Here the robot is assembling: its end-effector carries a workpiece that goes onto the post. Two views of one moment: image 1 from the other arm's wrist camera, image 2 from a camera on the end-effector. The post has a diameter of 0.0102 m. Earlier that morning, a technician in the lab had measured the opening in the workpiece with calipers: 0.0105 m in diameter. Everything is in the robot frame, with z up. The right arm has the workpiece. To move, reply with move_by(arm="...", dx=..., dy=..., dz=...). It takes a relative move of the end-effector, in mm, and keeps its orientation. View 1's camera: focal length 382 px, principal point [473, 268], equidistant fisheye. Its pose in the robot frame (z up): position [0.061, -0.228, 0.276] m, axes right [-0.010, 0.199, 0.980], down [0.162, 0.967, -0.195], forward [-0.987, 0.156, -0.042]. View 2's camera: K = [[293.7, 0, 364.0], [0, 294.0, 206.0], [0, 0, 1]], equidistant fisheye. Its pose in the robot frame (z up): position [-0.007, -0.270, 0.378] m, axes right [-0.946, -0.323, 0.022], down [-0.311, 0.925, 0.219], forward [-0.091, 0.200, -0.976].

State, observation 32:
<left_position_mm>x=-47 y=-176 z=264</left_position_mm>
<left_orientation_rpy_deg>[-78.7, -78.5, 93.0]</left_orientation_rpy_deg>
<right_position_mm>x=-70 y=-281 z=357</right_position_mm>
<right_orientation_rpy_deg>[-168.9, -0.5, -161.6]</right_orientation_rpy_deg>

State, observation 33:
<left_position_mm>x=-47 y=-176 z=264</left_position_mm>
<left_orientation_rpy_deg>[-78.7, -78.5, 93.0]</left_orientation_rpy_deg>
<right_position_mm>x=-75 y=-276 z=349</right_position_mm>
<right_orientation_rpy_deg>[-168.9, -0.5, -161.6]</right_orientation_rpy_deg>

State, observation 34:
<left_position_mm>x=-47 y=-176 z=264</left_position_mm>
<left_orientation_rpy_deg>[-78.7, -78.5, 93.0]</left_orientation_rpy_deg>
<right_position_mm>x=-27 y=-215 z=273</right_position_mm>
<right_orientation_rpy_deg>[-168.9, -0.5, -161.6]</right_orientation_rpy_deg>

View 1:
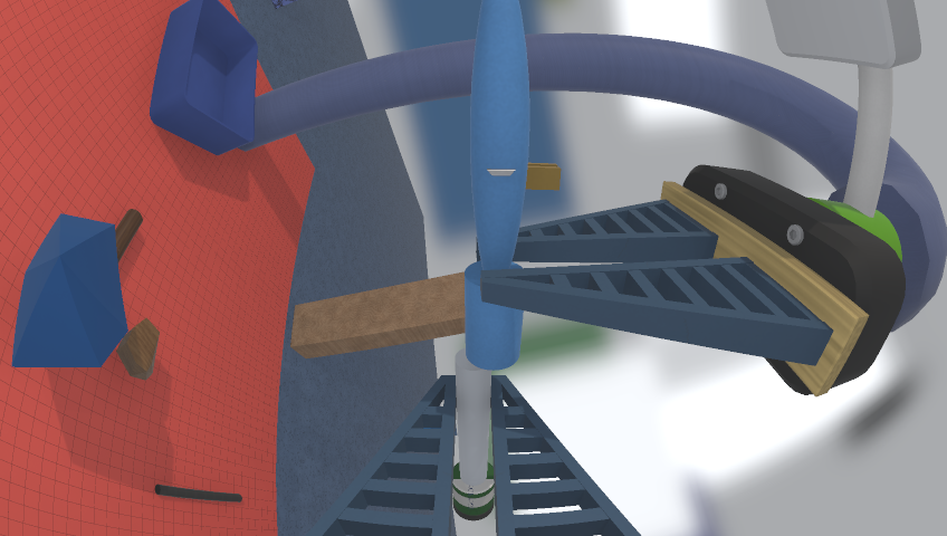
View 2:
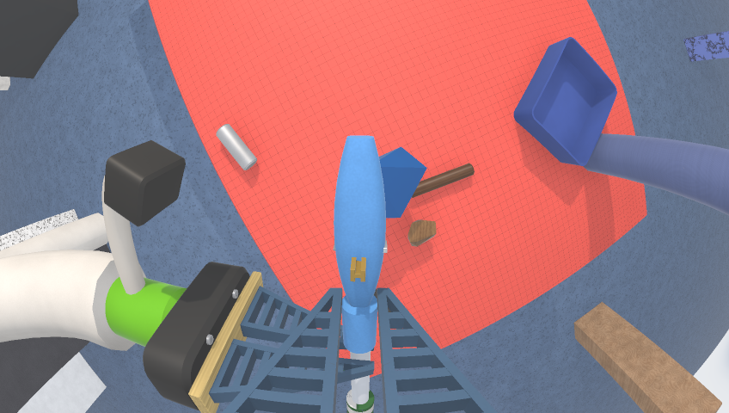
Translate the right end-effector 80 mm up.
move_by(arm="right", dx=0, dy=0, dz=80)

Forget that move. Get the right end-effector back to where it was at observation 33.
move_by(arm="right", dx=-48, dy=-61, dz=76)
